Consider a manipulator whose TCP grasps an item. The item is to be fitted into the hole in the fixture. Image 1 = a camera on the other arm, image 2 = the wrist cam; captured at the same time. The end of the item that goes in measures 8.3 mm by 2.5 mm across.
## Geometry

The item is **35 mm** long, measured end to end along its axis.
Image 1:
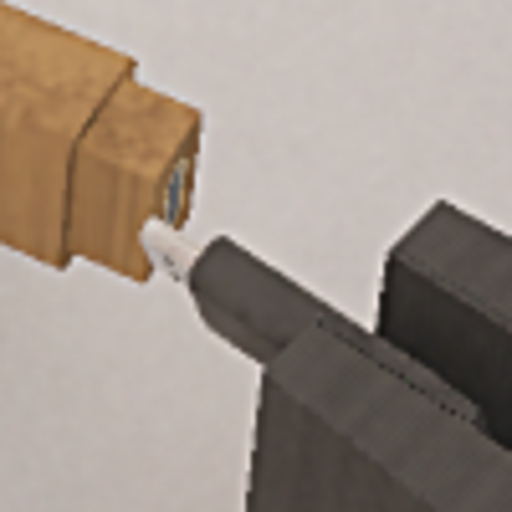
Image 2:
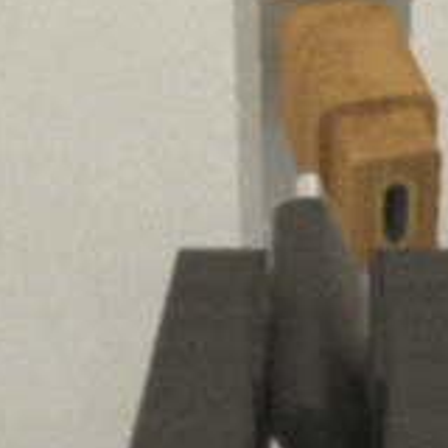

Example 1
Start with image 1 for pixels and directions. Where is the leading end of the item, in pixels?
(152, 239)

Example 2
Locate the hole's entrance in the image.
(173, 198)

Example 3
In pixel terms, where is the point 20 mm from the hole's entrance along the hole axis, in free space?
(367, 285)

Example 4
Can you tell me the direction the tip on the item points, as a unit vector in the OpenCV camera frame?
[-0.74, -0.46, 0.49]

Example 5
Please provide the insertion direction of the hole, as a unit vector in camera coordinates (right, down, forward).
[-0.87, -0.36, 0.34]

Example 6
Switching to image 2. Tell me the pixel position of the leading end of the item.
(319, 202)

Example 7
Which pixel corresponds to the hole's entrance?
(395, 213)

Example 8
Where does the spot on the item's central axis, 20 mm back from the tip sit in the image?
(319, 335)

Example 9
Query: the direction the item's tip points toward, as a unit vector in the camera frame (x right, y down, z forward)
[0.00, -0.45, 0.89]

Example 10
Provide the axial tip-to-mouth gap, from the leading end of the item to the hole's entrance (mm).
2.0

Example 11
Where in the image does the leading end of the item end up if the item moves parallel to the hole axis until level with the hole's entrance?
(314, 190)

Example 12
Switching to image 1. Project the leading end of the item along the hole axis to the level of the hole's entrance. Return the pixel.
(132, 230)

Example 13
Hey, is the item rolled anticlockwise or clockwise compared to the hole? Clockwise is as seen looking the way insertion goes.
anticlockwise

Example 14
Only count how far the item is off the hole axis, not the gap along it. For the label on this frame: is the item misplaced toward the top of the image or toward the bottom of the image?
Bottom

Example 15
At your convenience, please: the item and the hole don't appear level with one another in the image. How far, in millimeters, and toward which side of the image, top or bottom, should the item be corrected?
Toward the top, 4.2 mm

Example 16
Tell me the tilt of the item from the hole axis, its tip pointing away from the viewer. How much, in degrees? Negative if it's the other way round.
9

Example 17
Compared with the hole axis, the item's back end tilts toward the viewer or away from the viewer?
toward

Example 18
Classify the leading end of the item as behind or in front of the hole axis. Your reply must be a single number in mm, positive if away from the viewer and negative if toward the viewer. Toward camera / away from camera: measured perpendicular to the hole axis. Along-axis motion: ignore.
-9.5

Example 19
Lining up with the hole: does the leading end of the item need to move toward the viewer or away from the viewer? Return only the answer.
away

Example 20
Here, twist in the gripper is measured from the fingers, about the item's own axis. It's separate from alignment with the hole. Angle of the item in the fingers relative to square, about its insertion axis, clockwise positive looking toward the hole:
-22°

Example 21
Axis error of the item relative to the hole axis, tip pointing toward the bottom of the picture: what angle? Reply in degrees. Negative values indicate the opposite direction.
-9

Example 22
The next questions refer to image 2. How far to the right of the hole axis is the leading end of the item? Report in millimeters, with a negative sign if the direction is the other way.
-7.3

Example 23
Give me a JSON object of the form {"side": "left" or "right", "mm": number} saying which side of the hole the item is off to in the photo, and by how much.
{"side": "left", "mm": 7.3}
